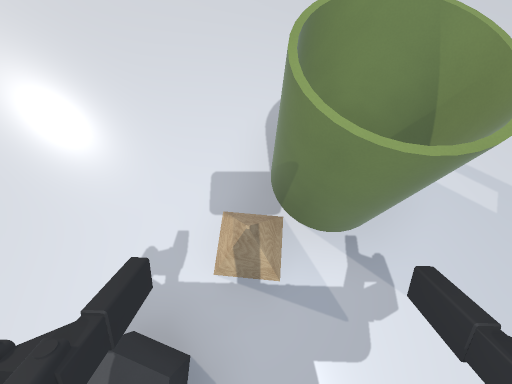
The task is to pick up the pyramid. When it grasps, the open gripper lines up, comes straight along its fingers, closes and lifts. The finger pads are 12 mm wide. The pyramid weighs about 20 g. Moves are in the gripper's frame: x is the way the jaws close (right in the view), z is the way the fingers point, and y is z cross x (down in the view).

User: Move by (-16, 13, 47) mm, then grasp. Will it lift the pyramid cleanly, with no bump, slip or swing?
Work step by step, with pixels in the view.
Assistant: Open fingertips: (162, 241) and (333, 246)
Their height above the table: 17 mm
Way in: clear.
The fingers overlap it by 16 mm from their tips.
Width at the pads: 32 mm
Once gripped, the pads press on it about 25° from head-on.
Weight: about 20 g
Center of mass: (249, 240)
The pads can hold that.
Answer: Yes.

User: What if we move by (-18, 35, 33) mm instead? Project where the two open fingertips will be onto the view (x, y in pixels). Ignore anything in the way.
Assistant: (152, 286) and (330, 292)

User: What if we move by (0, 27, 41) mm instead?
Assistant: (186, 267) and (358, 273)

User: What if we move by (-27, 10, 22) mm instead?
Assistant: (120, 260) and (325, 267)

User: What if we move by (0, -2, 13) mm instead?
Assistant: (163, 251) and (393, 258)

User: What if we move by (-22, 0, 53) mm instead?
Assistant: (154, 218) and (322, 223)

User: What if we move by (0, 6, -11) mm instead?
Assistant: (139, 304) and (425, 314)

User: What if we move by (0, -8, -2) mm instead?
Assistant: (147, 259) and (417, 268)
